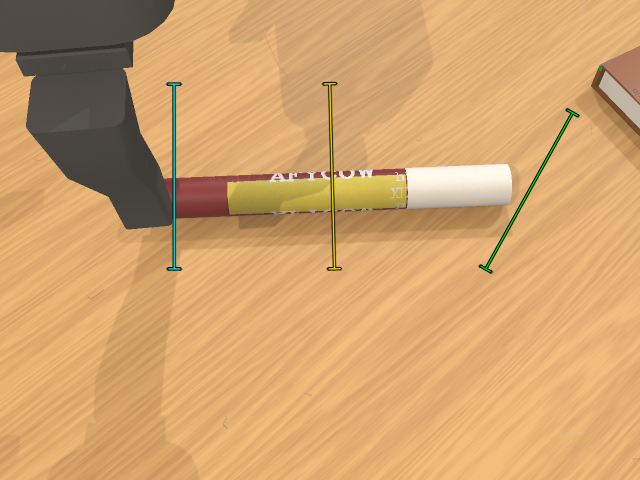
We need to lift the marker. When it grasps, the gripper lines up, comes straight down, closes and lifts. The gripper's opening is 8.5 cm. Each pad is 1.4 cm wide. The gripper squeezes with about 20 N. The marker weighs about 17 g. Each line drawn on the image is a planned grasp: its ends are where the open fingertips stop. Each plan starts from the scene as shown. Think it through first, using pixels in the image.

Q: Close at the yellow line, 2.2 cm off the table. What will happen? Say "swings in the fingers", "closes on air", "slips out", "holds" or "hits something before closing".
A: Open fingertips: [329, 83] and [334, 268]
Way in: clear.
Between the pads: nothing. They close 0.6 cm short of it.
Answer: closes on air

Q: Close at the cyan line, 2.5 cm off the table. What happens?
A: Open fingertips: [174, 84] and [174, 268]
Way in: clear.
Between the pads: nothing. They close 0.8 cm short of it.
Answer: The fingers miss it, and close on air.
